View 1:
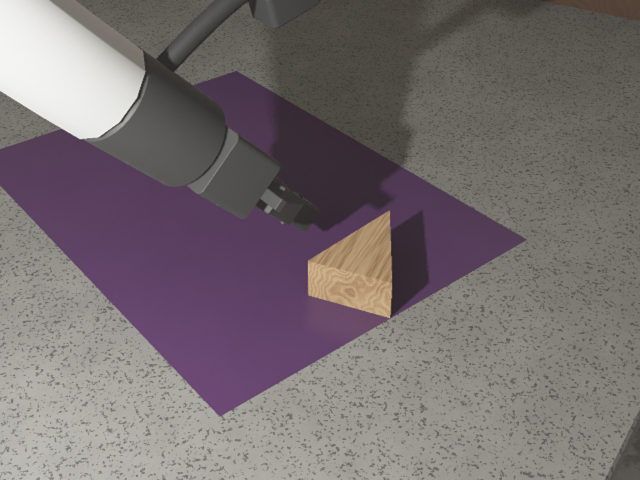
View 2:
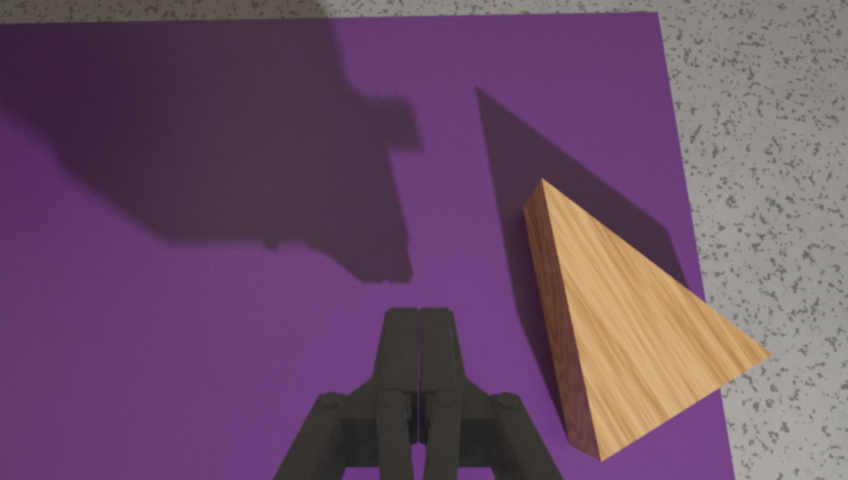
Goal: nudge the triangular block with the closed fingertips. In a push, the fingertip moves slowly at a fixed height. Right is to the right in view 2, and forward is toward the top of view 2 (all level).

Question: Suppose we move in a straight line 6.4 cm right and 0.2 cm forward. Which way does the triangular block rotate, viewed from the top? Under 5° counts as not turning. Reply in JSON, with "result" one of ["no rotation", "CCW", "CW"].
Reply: {"result": "no rotation"}

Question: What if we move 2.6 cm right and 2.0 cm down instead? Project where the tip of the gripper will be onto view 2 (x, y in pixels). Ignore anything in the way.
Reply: (490, 336)

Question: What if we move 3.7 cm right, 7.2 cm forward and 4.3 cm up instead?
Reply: (551, 64)
